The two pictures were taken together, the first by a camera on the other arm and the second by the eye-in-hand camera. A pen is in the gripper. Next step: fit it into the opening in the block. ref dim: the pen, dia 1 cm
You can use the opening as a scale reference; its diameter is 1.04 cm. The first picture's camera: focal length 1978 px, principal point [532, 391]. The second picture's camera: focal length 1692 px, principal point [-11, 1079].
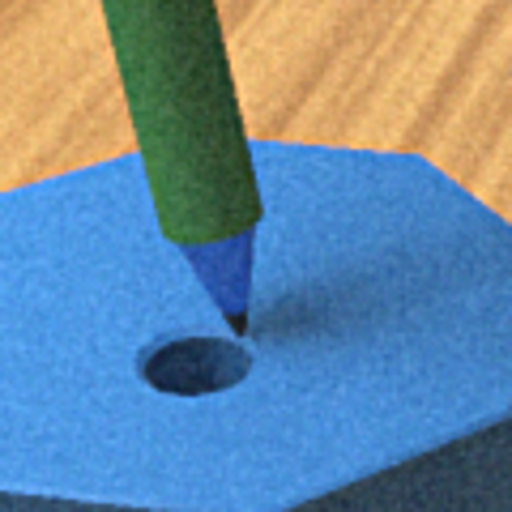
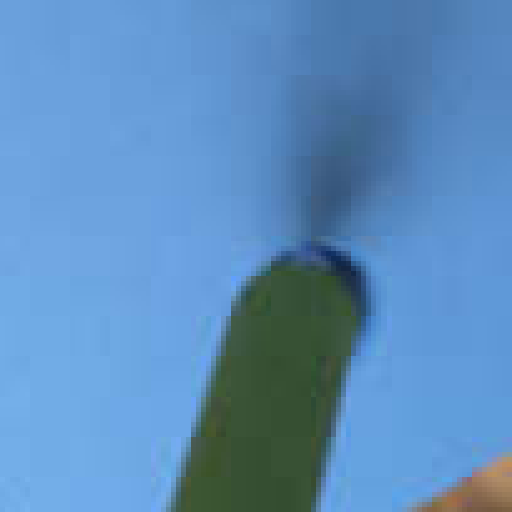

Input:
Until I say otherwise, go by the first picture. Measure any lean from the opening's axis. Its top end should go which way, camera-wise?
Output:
Toward the camera.

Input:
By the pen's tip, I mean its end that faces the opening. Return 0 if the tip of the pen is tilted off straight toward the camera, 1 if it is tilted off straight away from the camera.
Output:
0

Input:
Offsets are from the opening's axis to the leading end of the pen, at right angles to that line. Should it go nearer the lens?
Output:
Yes

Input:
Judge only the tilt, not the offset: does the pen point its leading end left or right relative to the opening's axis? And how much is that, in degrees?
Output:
right, 7°

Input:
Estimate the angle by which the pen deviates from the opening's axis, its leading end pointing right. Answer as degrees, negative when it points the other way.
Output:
7
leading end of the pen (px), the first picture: [240, 334]
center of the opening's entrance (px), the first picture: [196, 359]
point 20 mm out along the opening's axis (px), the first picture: [175, 179]
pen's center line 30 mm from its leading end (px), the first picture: [169, 47]
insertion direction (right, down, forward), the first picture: [0.00, 0.81, 0.59]
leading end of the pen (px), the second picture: [313, 248]
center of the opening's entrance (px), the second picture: [310, 312]
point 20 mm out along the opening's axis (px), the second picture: [322, 435]
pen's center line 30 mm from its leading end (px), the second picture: [259, 449]
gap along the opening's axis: 0.000 m
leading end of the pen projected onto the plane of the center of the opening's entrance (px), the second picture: [313, 247]
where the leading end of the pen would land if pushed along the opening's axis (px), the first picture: [241, 336]

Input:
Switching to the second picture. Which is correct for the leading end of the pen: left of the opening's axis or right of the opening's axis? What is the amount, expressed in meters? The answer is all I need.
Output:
right, 0.001 m
